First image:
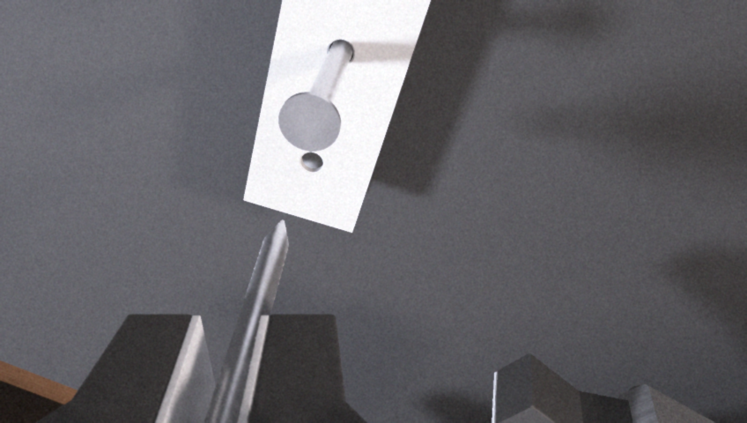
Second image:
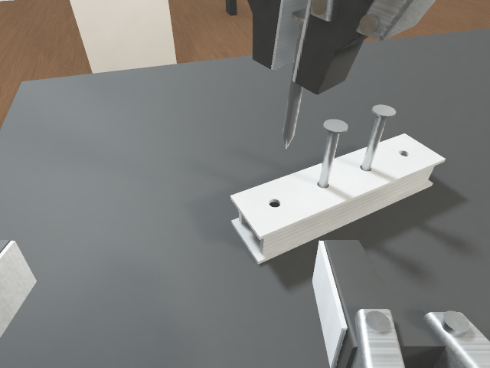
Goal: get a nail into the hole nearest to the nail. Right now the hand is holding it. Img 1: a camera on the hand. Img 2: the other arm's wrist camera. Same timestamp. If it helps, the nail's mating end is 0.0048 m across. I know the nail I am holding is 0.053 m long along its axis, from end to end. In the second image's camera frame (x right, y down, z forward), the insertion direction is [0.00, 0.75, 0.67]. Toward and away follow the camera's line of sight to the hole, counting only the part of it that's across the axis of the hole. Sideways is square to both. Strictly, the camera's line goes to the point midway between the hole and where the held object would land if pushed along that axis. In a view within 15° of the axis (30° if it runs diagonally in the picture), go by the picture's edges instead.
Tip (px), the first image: (282, 221)
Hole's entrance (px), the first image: (311, 162)
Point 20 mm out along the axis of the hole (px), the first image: (293, 208)
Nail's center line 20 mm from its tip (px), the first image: (262, 288)
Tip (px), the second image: (286, 148)
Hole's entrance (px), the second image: (274, 202)
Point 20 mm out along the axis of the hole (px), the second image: (277, 170)
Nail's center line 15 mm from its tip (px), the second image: (291, 117)
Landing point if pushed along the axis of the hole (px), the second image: (280, 199)
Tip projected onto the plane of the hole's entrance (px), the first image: (312, 148)
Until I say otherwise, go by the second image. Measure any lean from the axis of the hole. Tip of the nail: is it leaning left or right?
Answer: Left.
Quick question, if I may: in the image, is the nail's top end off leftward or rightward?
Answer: It is off 3° rightward.
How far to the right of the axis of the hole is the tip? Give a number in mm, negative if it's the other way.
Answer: 2.7
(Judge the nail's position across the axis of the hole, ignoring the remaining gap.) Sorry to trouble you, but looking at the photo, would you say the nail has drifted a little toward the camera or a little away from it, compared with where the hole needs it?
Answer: away
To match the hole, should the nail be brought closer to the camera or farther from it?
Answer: Closer
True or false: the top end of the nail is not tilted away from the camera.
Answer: True
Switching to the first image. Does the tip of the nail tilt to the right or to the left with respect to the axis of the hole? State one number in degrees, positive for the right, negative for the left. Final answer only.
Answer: -3
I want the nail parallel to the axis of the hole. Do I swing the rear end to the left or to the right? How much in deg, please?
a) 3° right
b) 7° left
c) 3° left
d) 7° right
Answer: c
